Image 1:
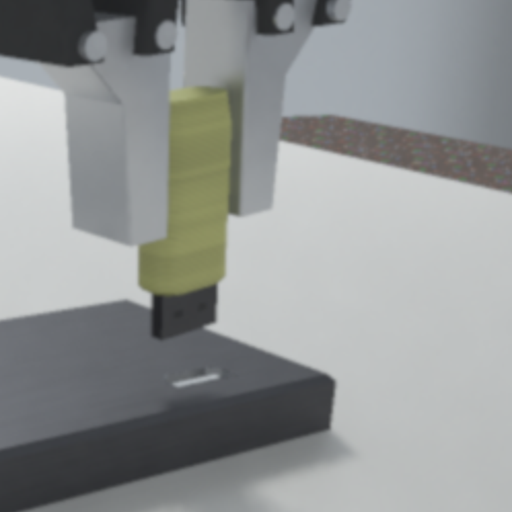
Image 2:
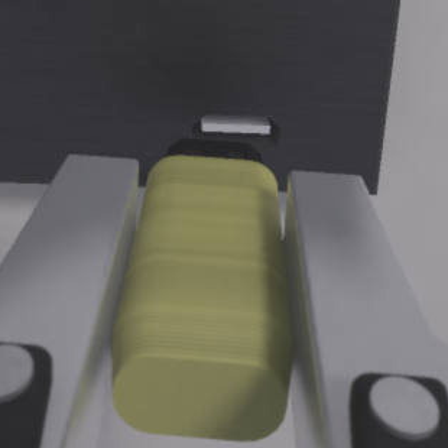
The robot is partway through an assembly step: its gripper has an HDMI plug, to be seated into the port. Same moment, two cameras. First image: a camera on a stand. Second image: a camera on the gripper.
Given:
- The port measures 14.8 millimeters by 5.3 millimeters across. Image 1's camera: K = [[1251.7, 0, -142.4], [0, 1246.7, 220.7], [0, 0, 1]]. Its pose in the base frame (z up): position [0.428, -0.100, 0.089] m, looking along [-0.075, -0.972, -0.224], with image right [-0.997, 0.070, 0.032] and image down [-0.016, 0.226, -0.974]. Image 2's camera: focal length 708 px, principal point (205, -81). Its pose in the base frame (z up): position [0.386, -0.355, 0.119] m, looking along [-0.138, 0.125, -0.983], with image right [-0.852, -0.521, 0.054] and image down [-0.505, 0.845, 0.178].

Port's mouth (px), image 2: (236, 130)

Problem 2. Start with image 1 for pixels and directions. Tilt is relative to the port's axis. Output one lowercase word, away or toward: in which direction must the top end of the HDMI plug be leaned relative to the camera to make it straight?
away
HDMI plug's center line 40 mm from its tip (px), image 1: (186, 114)
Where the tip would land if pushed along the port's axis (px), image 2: (210, 123)
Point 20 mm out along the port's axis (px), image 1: (207, 272)
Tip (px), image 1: (180, 328)
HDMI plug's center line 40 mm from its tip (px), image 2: (201, 367)
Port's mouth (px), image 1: (196, 376)

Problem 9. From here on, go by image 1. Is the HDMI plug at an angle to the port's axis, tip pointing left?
No
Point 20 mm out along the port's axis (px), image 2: (250, 200)
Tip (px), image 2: (214, 153)
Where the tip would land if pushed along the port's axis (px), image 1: (175, 378)

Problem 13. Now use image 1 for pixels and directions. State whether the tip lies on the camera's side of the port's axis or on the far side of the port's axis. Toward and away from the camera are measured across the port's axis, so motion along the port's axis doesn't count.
Camera's side

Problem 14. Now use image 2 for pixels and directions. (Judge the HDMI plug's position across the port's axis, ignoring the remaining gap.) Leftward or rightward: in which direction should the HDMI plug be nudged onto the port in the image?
Rightward

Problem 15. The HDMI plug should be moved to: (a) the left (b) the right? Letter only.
b
